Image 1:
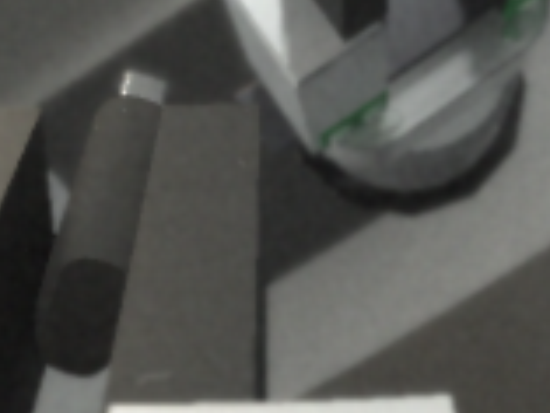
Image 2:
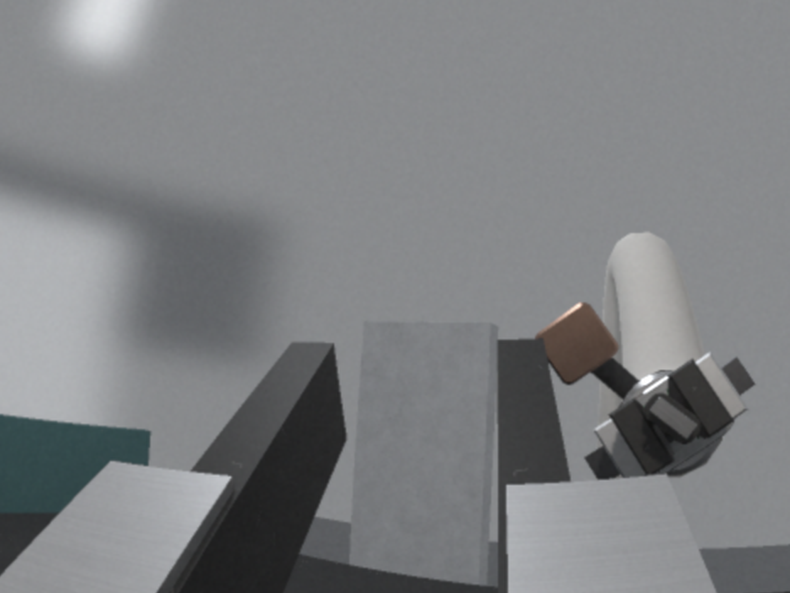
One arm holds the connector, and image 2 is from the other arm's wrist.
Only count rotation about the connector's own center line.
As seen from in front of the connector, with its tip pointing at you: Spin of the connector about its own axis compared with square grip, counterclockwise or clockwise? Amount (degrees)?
19° counterclockwise

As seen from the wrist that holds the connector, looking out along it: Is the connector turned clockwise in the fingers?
Yes
